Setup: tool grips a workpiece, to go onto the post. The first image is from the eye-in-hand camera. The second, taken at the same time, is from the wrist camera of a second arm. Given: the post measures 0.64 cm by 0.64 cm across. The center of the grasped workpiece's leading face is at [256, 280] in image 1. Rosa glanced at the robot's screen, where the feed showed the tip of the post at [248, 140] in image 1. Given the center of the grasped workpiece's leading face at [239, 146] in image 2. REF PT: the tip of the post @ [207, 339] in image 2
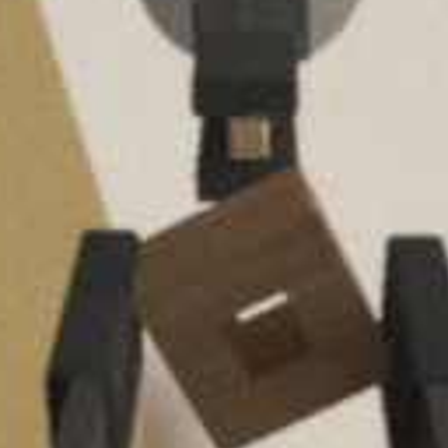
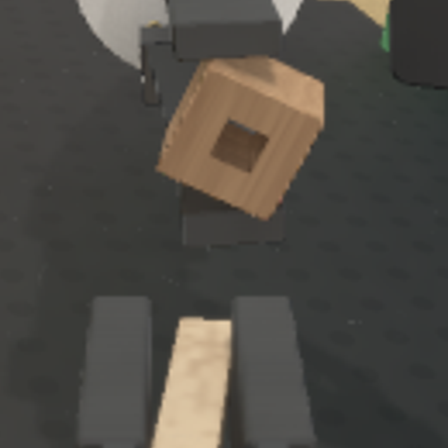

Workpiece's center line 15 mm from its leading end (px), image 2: [244, 110]

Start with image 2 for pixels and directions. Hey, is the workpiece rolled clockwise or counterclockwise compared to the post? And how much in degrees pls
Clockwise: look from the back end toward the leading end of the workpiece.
Counterclockwise, 25°

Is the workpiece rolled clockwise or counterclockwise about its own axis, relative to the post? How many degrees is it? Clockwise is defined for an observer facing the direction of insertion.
Counterclockwise, 25°
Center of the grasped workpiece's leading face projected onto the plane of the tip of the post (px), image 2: [208, 329]
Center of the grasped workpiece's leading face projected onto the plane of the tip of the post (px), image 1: [257, 140]
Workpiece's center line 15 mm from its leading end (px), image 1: [266, 335]
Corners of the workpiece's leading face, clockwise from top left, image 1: [131, 243], [299, 160], [375, 314], [215, 391]

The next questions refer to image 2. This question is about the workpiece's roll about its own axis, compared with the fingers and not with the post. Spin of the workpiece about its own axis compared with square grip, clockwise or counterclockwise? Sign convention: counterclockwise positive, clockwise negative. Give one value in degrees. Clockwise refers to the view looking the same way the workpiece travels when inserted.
27
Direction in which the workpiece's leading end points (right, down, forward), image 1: [-0.05, -0.30, 0.95]
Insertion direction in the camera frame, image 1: [0.02, -0.30, 0.96]
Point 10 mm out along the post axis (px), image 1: [247, 158]
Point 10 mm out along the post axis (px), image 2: [214, 299]

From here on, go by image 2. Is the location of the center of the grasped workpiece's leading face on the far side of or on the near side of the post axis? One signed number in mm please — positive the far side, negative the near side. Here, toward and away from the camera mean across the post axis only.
-1

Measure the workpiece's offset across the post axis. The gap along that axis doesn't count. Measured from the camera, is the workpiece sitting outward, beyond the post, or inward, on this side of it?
Inward

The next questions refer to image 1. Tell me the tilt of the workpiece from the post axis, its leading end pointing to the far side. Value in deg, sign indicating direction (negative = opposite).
0
